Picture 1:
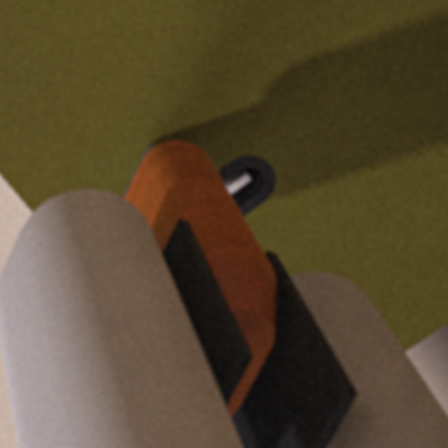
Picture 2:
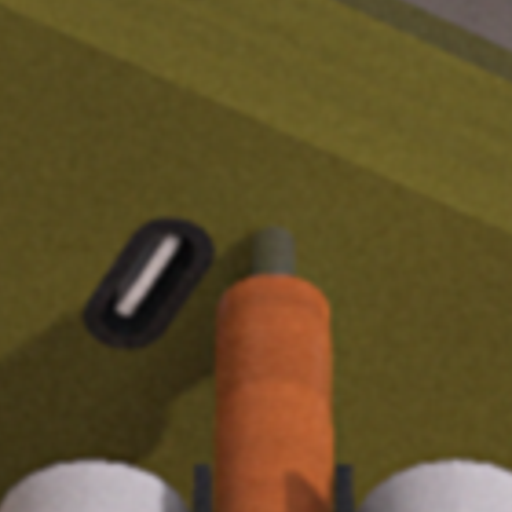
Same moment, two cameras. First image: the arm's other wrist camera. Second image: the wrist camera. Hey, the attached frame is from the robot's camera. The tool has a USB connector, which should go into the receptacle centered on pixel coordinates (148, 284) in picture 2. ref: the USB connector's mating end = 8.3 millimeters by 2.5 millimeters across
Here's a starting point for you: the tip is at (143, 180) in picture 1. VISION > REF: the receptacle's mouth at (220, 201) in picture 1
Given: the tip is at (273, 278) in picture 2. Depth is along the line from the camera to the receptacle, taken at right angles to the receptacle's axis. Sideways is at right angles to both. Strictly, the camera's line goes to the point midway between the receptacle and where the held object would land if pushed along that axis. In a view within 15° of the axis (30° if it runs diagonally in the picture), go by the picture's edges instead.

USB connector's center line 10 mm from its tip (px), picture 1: (162, 222)
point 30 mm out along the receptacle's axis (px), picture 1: (301, 349)
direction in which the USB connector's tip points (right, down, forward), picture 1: [0.00, -0.41, 0.91]
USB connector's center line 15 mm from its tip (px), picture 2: (273, 452)
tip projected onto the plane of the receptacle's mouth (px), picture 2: (273, 277)
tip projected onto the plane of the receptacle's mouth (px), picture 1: (143, 179)

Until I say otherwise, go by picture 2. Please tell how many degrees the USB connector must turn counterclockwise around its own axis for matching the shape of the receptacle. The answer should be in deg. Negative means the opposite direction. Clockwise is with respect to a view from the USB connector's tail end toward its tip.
-29

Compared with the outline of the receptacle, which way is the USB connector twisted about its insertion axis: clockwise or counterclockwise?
It's twisted counterclockwise.

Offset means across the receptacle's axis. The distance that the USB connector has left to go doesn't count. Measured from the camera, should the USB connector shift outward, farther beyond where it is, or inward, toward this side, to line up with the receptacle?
Outward

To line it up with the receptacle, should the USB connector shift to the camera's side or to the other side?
the other side

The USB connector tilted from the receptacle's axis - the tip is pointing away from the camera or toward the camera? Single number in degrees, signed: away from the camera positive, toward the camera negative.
0
